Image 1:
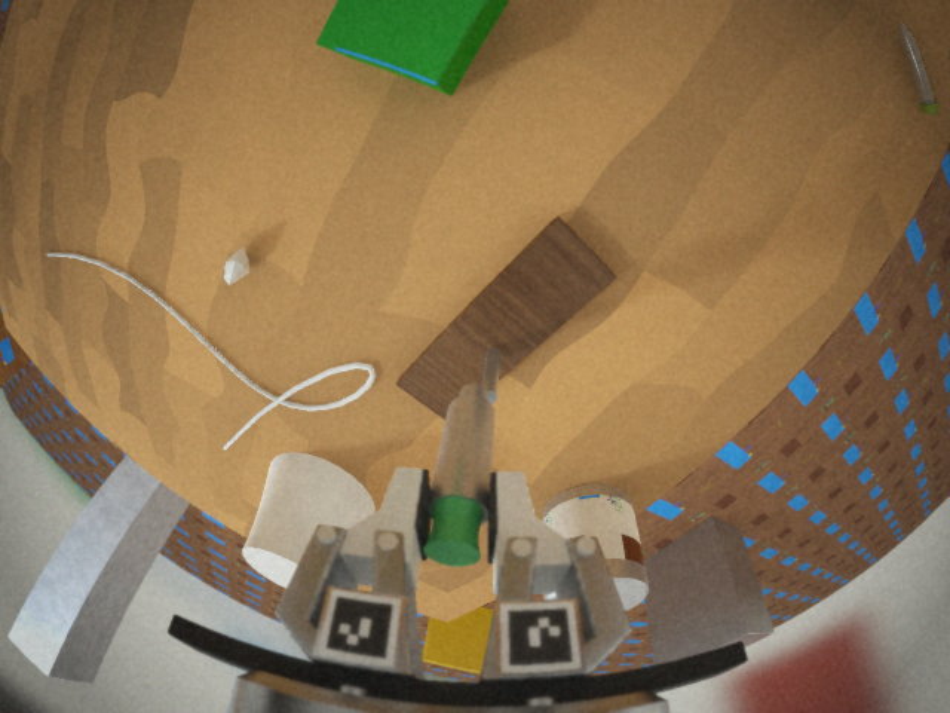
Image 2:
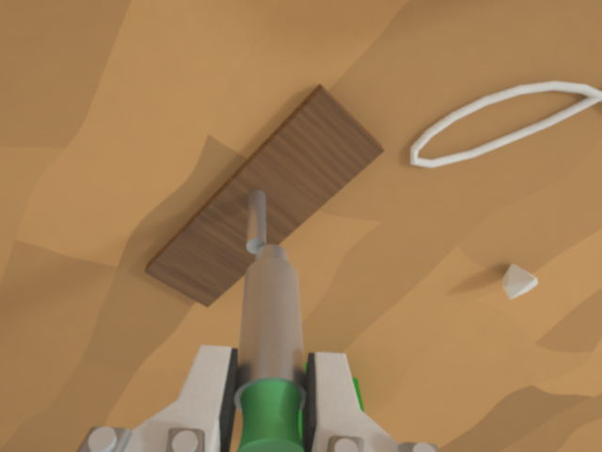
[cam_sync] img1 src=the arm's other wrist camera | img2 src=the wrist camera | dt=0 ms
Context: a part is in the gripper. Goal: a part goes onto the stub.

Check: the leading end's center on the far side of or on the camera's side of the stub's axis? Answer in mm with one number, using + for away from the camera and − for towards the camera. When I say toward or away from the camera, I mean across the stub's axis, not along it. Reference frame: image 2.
+2.6
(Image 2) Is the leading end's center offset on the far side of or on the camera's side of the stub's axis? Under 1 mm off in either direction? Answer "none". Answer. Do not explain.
far side
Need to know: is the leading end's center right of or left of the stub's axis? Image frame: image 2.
right
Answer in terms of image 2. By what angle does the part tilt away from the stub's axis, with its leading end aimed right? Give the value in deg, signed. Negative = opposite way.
+1
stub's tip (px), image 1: [488, 397]
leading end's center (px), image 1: [474, 395]
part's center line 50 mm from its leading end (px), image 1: [459, 500]
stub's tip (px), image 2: [256, 246]
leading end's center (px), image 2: [271, 256]
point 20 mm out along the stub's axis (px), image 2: [255, 286]
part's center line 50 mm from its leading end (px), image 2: [270, 383]
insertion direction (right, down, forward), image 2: [-0.08, -0.57, 0.82]
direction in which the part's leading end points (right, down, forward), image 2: [-0.05, -0.57, 0.82]
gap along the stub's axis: 2.5 mm
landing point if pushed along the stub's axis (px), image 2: [271, 252]
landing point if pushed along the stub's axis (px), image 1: [474, 391]
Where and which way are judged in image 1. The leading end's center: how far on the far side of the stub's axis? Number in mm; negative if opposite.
-1.9
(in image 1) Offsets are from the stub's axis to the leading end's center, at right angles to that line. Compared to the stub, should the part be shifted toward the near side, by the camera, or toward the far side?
Toward the far side, 1.9 mm.
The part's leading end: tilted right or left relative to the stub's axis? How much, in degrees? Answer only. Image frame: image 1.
left, 1°
